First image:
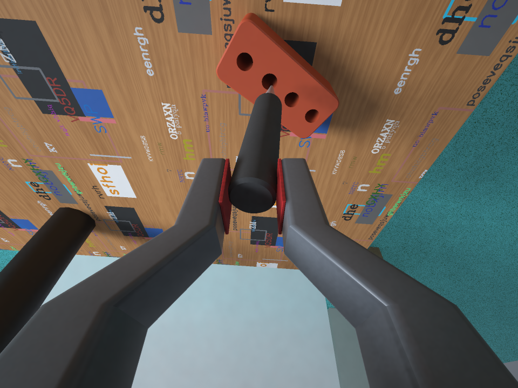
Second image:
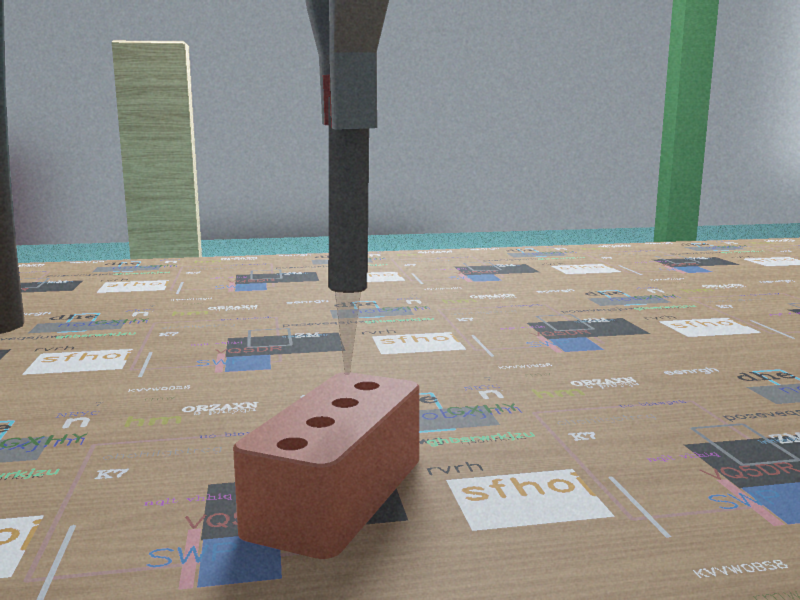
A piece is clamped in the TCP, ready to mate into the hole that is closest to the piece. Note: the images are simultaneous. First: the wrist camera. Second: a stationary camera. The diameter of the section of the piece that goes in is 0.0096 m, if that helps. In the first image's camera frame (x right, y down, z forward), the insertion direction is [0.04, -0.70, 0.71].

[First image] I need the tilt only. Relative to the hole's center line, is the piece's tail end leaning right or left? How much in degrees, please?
Left, 3°

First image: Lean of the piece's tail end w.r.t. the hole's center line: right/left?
Left
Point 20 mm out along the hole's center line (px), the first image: [269, 93]
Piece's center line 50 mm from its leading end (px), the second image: [348, 238]
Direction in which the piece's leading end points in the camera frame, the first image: [0.10, -0.68, 0.73]

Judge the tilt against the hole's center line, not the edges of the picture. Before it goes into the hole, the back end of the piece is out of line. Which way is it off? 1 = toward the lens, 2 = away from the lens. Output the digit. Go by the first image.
1

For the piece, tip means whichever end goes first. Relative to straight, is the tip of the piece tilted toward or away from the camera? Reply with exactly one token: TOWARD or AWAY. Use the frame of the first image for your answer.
AWAY
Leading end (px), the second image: [347, 374]
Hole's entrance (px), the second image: [345, 402]
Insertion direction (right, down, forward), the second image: [0.00, 0.97, 0.24]
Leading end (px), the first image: [271, 87]
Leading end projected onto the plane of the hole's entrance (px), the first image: [271, 80]
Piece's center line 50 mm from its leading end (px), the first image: [265, 122]
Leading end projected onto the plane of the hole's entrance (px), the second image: [347, 403]
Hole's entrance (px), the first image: [269, 81]

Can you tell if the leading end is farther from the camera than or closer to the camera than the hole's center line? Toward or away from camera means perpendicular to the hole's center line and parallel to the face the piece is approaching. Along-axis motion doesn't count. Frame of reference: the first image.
Closer

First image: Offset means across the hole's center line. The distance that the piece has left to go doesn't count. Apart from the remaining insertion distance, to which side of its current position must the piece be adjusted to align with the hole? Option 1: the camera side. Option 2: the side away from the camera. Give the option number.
2
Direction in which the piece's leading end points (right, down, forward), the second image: [-0.02, 0.98, 0.18]
